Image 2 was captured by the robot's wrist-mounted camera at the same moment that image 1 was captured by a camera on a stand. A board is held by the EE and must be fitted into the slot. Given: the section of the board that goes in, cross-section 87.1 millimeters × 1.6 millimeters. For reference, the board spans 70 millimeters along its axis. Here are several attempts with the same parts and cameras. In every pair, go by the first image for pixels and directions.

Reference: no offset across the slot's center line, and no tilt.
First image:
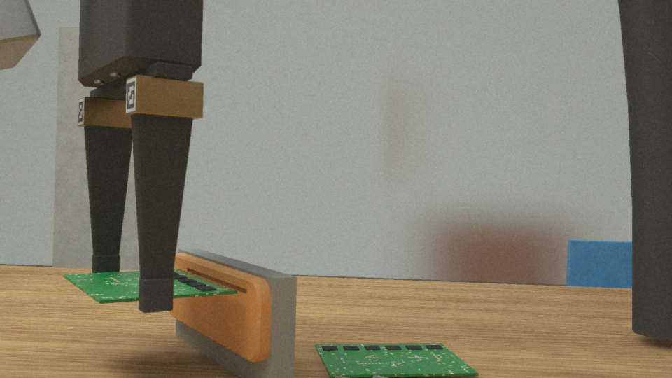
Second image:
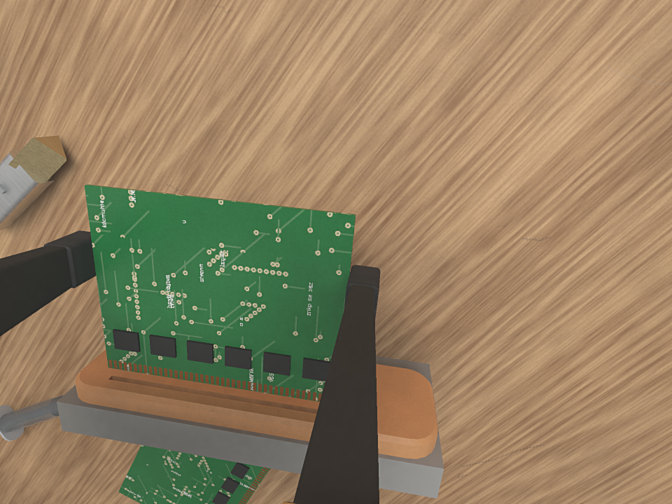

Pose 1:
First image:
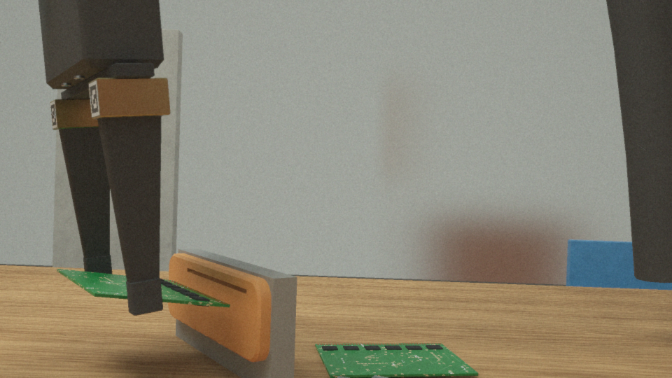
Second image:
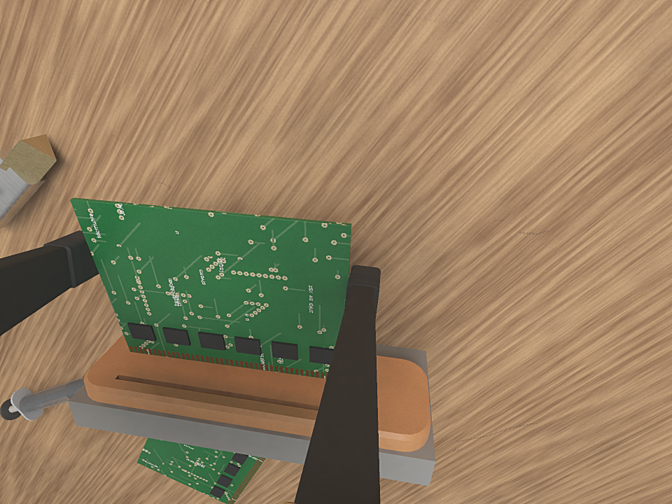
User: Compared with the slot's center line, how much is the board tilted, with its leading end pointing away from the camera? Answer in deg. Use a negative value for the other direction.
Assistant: 2

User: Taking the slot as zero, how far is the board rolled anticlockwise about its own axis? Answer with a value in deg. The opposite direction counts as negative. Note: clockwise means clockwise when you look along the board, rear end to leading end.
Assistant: 0

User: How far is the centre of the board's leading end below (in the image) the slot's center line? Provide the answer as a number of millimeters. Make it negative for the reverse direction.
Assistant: 6.9

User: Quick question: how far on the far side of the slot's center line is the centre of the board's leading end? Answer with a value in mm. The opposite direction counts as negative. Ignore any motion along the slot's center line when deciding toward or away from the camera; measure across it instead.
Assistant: 4.0

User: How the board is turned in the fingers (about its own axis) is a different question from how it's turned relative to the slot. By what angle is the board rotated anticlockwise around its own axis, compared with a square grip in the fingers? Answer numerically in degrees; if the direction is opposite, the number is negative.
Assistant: 0

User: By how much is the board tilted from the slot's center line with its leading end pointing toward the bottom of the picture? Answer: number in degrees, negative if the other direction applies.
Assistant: 9

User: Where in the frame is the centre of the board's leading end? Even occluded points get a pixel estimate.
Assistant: (198, 292)

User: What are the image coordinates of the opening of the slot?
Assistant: (214, 279)

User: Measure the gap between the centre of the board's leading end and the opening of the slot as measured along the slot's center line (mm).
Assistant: 8.2 mm

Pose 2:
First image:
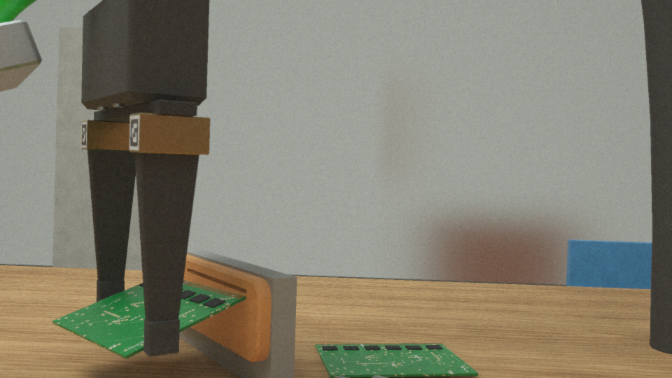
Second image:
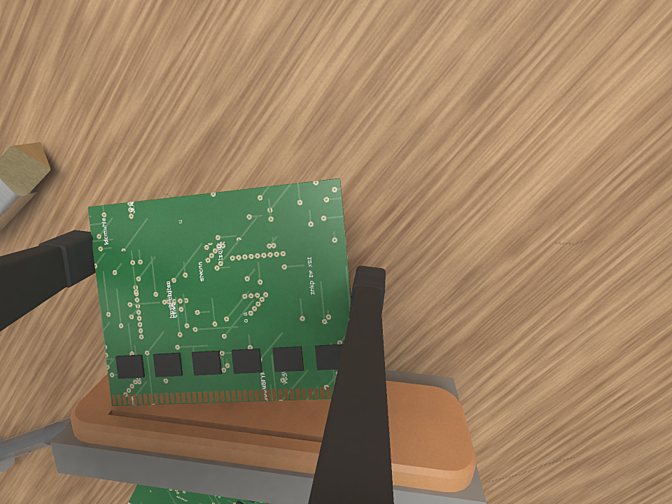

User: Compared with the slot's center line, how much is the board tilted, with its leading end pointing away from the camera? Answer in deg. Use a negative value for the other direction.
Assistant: 8

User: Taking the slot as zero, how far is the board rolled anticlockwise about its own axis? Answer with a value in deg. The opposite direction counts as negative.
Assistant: -2

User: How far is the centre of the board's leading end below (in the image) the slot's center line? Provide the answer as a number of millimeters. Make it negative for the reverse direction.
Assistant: 3.0

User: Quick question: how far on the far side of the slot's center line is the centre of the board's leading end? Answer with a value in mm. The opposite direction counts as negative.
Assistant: -1.2

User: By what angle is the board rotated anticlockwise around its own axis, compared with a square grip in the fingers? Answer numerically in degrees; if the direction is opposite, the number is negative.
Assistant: -2

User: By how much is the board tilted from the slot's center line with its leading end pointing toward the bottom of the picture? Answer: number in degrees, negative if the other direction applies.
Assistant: -19

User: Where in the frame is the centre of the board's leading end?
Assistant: (200, 285)

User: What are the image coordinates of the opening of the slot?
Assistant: (214, 279)

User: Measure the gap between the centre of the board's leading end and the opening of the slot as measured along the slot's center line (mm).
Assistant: 8.6 mm

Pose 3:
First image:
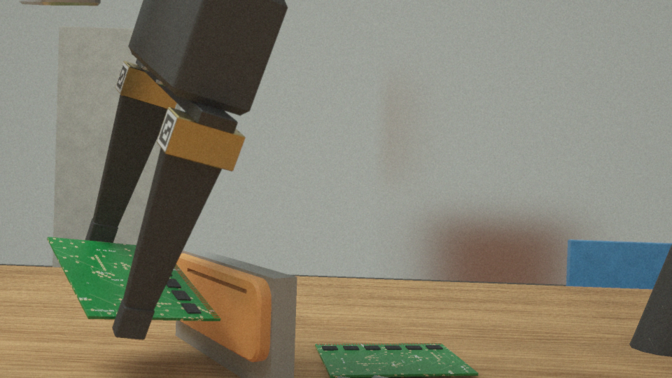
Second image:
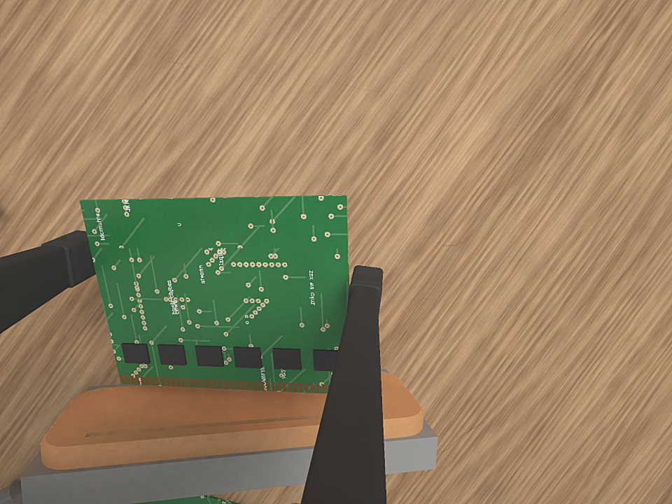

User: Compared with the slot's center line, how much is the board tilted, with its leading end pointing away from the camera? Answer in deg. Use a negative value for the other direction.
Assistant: 7

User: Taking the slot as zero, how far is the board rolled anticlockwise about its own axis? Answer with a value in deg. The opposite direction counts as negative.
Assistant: -19

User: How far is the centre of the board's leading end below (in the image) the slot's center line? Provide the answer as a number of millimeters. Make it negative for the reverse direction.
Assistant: 0.1

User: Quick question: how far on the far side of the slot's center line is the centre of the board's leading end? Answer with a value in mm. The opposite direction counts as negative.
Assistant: 4.8

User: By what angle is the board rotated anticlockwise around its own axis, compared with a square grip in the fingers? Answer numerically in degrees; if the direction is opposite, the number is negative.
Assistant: 0

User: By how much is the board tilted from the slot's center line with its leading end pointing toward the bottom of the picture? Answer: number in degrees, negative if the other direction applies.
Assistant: 6

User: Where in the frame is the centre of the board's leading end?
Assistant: (189, 281)

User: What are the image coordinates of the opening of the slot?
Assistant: (214, 279)

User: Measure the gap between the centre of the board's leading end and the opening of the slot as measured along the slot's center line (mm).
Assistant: 13.2 mm

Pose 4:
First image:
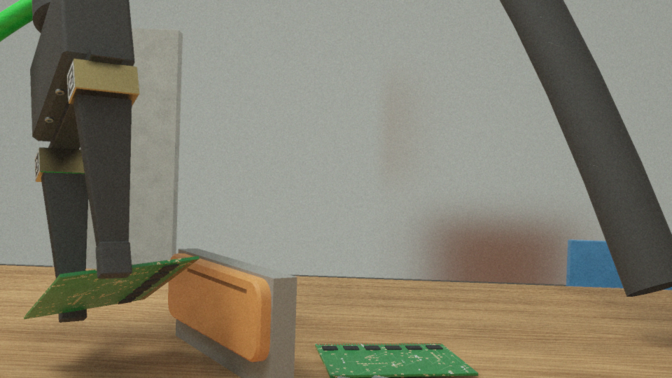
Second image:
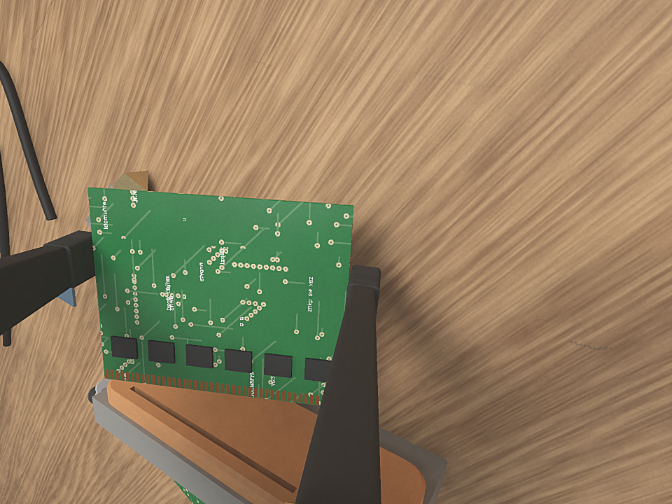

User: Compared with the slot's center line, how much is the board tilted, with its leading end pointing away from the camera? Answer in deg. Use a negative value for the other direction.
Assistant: 4

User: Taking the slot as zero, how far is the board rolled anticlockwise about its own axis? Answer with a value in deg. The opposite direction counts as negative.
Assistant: 23

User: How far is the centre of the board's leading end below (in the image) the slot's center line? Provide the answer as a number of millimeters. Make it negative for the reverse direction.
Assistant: -1.5

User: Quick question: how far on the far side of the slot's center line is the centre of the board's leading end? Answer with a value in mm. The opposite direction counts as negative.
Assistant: 9.0

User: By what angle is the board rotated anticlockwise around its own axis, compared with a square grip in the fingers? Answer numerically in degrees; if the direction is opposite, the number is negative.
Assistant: 0

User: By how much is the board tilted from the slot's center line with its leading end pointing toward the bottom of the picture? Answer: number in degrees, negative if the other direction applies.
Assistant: -5

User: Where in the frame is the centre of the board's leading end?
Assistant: (169, 279)

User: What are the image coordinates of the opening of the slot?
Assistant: (214, 279)

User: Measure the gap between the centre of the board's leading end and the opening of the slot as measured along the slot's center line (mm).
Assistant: 23.5 mm

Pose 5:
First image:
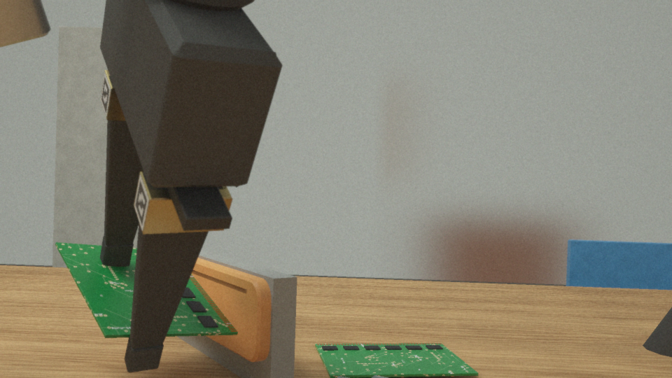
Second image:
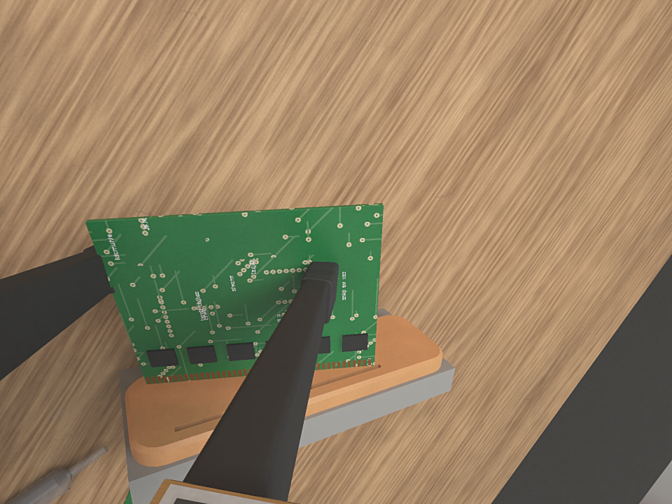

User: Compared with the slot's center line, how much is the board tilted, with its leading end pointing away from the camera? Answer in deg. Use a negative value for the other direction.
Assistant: 9

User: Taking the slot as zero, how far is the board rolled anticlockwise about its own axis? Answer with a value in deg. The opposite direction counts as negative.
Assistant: -22

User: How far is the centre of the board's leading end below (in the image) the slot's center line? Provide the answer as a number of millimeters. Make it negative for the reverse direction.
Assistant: 5.0

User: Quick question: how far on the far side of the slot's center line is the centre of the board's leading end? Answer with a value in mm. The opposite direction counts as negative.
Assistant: -9.2

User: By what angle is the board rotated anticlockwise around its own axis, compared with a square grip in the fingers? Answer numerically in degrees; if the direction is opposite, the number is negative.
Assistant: 14

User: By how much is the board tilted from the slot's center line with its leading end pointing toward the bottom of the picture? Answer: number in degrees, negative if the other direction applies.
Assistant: 5

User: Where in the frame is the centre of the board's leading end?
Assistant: (202, 289)

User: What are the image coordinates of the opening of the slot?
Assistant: (214, 279)

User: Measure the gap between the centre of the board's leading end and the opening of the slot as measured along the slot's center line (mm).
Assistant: 10.9 mm
